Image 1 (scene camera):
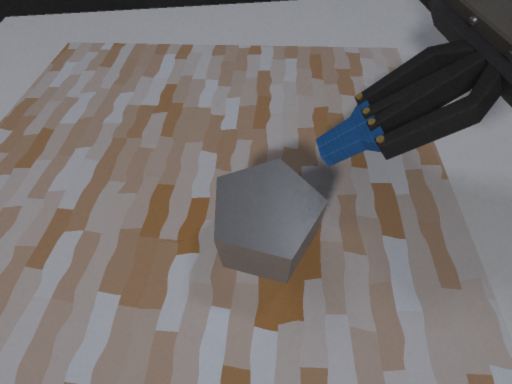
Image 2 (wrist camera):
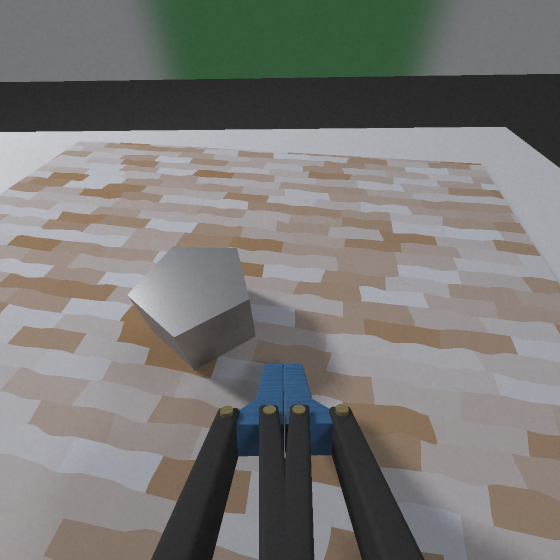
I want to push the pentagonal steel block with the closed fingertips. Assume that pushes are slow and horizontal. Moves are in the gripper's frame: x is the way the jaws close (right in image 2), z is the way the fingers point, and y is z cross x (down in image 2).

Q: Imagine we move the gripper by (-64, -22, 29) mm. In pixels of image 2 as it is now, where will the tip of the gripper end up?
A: (172, 314)

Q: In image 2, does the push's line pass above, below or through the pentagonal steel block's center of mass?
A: Below it

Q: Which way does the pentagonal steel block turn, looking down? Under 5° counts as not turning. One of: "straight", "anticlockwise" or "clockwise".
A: clockwise

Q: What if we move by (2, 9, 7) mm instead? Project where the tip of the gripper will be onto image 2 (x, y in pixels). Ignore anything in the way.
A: (288, 383)

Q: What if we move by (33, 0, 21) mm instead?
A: (342, 354)

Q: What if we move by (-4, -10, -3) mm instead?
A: (274, 359)
